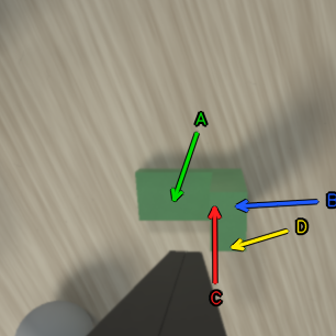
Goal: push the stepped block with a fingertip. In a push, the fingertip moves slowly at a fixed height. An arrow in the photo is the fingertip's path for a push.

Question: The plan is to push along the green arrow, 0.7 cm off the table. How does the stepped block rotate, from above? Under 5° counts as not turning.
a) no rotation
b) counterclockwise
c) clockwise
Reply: b
